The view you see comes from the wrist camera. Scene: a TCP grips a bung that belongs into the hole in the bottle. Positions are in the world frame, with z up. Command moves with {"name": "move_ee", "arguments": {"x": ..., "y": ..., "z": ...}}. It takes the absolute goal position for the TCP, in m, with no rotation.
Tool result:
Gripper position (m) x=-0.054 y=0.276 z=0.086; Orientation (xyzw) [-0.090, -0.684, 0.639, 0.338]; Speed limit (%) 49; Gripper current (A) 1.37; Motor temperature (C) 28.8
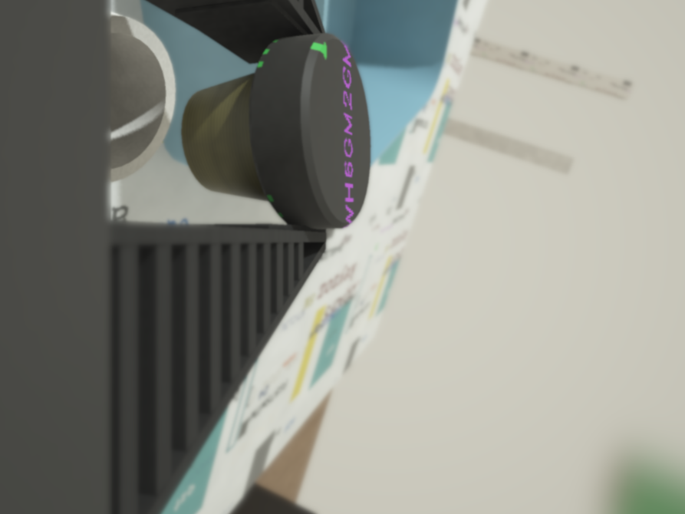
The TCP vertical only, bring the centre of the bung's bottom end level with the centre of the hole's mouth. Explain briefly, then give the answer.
Now at x=-0.054 y=0.276 z=0.086
Move by x=0.000 y=0.000 z=-0.017
x: -0.054 + 0.000 = -0.054
y: 0.276 + 0.000 = 0.276
z: 0.086 - 0.017 = 0.069
=> {"name": "move_ee", "arguments": {"x": -0.054, "y": 0.276, "z": 0.069}}
